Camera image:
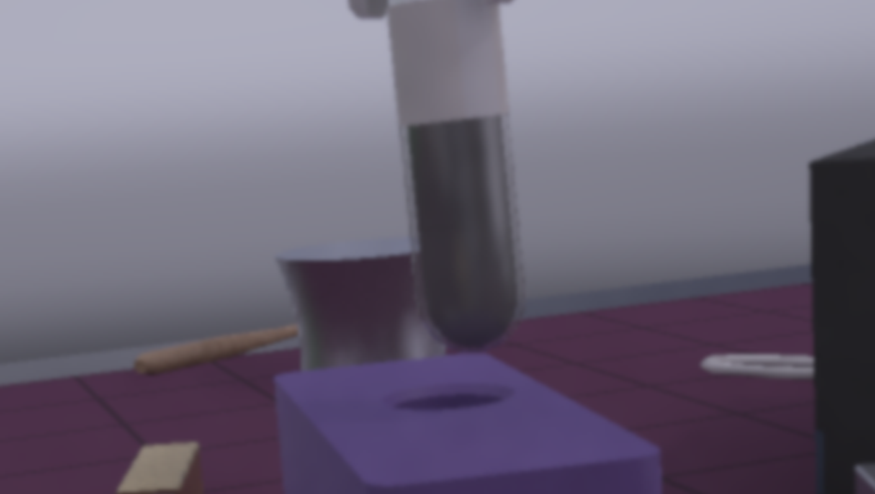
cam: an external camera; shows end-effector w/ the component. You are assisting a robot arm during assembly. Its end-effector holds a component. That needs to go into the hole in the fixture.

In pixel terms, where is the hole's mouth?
(447, 396)
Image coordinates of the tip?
(476, 350)
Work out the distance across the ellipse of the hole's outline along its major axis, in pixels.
115 px
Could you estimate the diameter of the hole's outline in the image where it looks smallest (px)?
22 px
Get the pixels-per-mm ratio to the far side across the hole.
1.0
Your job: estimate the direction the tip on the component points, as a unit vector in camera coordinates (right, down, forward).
[0.12, 0.98, 0.15]
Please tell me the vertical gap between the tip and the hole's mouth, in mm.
11 mm
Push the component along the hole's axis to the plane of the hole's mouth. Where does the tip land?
(479, 408)
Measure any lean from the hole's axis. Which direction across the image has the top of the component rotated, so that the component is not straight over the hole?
Left
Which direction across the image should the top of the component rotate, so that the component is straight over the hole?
Right
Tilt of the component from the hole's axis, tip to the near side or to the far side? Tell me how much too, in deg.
Near side, 2°
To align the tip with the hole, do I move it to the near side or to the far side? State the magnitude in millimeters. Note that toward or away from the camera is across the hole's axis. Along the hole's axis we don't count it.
Hard to tell from this view: somewhere between 7 mm to the far side and 19 mm to the far side. A closer look or another angle would help.
